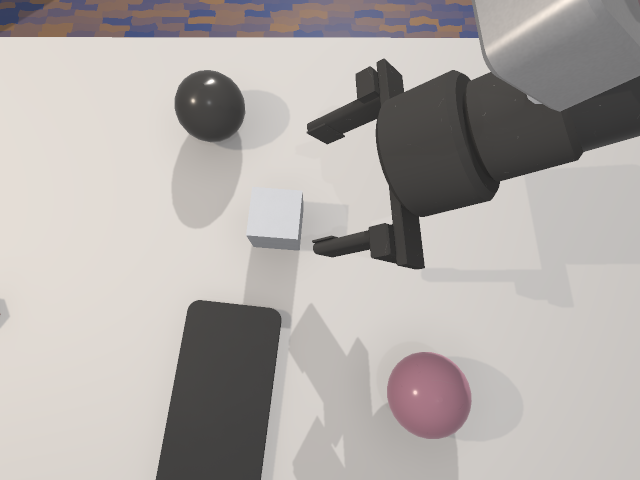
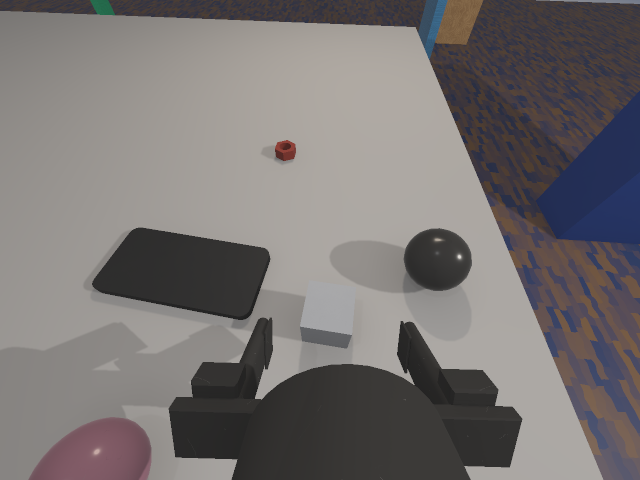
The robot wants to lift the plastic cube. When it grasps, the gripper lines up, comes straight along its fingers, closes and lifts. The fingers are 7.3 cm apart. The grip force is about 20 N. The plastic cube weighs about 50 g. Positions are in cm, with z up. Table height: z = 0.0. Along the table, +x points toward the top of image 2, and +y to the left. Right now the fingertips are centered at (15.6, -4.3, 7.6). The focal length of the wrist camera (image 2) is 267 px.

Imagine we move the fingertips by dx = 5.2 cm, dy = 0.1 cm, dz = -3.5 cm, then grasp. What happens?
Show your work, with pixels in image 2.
Open fingertips: (283, 280) and (375, 283)
Their height above the table: 4.1 cm
Way in: clear.
The fingers overlap it by 0.9 cm from their tips.
Width at the pads: 3.9 cm
Once gripped, the pads press on it about 10° from head-on.
Weight: about 50 g
Center of mass: (328, 314)
The pads can hold that.
Answer: It's held firmly, and lifts cleanly.

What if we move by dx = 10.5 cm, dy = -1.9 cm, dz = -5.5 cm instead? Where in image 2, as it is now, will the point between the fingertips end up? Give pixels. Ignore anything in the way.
(347, 242)

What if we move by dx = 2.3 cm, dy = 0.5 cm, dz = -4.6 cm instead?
(324, 323)

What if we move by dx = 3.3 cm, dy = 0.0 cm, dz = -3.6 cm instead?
(331, 305)

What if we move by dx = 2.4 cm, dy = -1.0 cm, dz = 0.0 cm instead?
(350, 297)
